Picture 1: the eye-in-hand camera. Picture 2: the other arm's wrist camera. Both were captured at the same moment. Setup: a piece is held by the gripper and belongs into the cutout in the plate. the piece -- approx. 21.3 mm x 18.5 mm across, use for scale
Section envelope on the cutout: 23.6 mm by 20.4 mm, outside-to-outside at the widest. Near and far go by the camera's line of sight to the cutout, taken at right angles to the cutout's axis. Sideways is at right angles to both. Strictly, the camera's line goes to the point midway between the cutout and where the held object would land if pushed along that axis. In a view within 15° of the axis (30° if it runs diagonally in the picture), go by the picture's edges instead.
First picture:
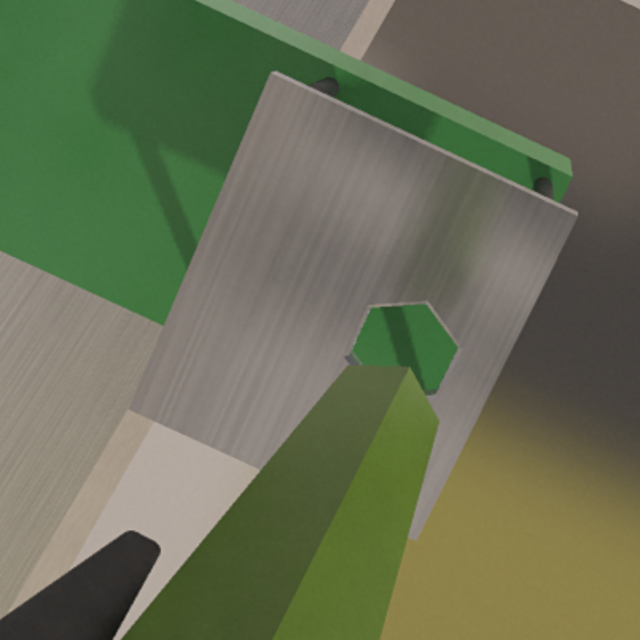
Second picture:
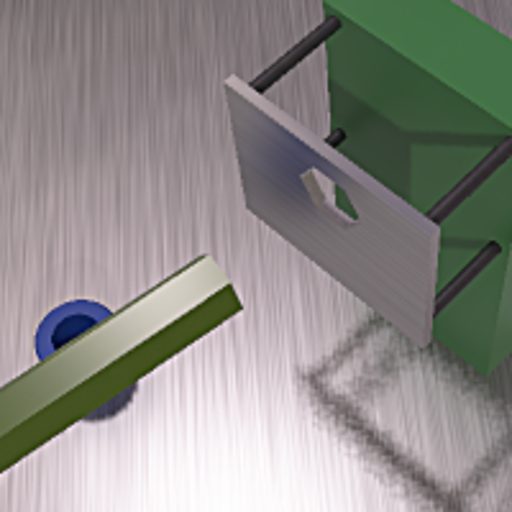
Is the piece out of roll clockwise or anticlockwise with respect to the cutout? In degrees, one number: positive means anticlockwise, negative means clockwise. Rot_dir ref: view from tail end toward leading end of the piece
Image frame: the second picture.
-6
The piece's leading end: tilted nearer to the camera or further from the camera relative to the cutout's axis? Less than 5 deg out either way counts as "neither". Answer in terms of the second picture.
nearer
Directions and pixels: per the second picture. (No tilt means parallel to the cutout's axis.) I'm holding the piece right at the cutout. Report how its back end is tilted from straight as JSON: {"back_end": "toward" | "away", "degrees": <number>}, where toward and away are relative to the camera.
{"back_end": "away", "degrees": 7}
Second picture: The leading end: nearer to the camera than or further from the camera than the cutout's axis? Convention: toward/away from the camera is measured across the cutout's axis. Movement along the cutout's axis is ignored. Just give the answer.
further
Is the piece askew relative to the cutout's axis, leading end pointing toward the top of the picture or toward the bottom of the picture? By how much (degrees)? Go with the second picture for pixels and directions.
down, 8 deg
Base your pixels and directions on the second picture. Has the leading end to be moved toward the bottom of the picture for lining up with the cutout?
yes
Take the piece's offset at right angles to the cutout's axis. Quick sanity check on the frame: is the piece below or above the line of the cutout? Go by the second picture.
Above
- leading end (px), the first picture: x=377, y=419
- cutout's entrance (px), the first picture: x=402, y=352
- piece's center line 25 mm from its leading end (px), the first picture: x=355, y=461
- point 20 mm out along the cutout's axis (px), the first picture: x=388, y=390
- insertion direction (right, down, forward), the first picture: [0.06, -0.18, 0.98]
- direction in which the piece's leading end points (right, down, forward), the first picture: [0.02, 0.01, 1.00]
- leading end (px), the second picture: x=223, y=281
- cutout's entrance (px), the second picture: x=330, y=199
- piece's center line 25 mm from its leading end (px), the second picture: x=150, y=329
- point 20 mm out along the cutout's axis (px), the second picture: x=283, y=241
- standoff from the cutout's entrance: 41.1 mm
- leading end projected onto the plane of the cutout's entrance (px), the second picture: x=321, y=192
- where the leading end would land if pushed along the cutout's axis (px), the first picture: x=409, y=336
